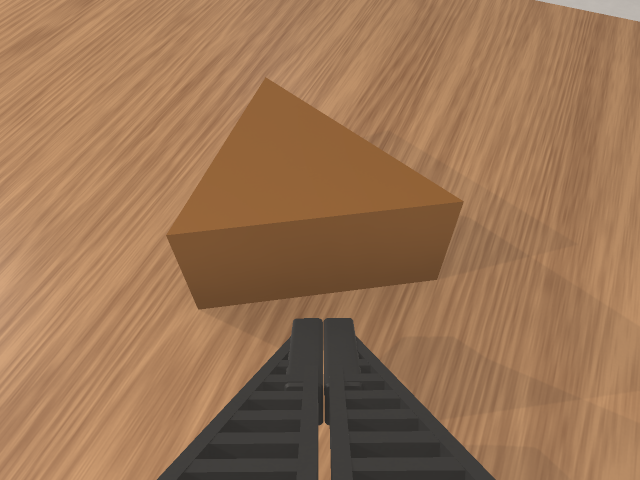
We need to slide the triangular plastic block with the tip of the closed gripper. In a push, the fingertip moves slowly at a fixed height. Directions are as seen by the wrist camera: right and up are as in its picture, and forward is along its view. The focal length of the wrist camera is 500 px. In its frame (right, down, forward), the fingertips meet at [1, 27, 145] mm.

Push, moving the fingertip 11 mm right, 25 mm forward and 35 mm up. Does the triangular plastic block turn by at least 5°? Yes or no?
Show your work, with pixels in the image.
The push goes from [323, 334] to [356, 217].
In the image, it goes mostly up.
The center of mass is at [300, 208]. Projected to the push's height, it's at [300, 199].
The push's line passes right of the center of mass.
Pushing up, right of the center of mass, turns it counterclockwise.
Answer: Yes
